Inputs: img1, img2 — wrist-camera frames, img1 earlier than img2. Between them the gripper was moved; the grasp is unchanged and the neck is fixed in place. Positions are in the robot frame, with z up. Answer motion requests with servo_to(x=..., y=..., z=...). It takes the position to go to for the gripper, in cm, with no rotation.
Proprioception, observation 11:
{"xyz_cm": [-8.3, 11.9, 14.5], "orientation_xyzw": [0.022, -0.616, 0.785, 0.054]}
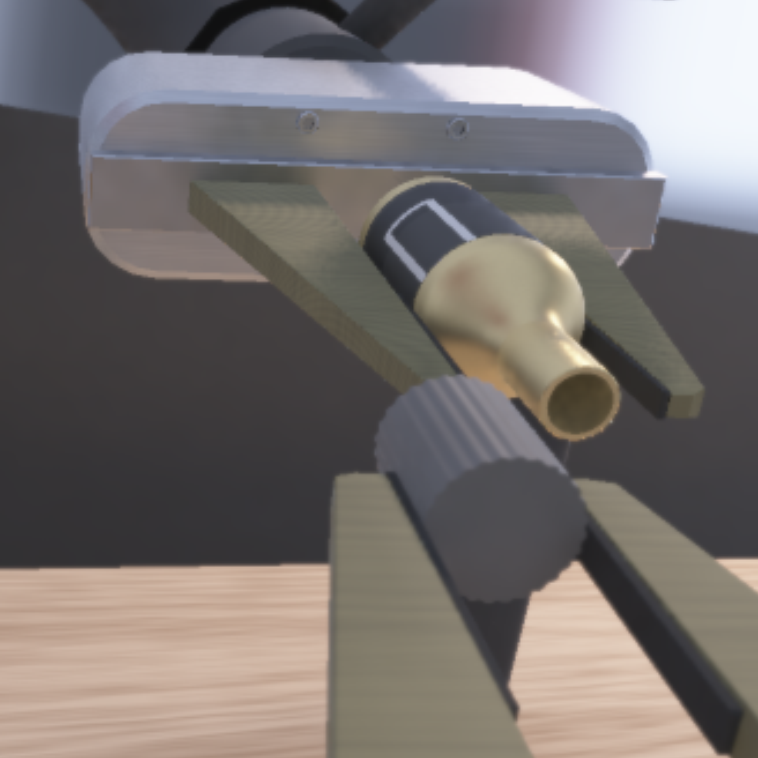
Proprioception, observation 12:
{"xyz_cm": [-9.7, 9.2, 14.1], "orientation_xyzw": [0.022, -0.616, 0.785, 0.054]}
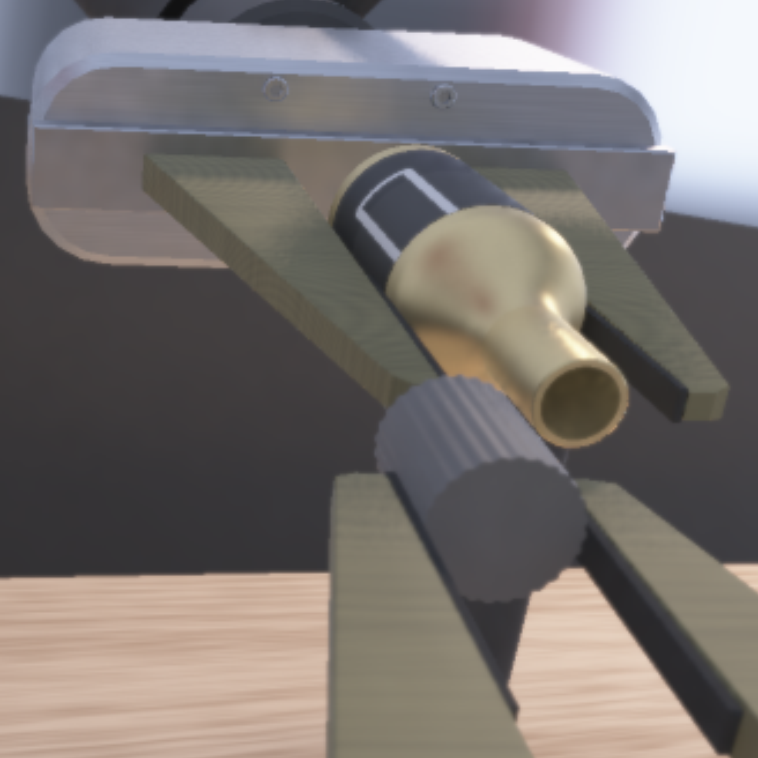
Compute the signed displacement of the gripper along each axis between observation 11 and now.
[-1.4, -2.7, -0.4]
